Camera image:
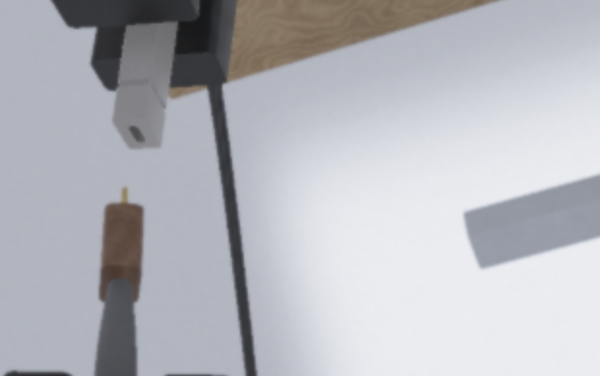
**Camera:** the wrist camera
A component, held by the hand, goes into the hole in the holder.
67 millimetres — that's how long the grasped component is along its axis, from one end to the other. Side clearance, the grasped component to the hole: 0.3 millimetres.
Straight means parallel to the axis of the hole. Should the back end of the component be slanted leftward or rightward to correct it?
It should be slanted leftward.
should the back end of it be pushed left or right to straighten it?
left
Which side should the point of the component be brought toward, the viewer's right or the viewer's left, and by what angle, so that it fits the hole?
The viewer's right, 4.4°
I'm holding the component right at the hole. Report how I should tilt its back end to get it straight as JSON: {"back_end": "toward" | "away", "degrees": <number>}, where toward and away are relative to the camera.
{"back_end": "away", "degrees": 5.4}
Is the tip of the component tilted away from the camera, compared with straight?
Yes
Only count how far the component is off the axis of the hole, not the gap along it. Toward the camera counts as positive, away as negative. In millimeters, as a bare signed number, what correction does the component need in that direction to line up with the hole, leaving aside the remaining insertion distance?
-1.1
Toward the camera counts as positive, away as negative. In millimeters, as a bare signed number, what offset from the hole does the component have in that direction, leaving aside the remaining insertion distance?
1.1
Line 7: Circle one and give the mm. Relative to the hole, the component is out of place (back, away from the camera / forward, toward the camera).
Forward, toward the camera, 1.1 mm
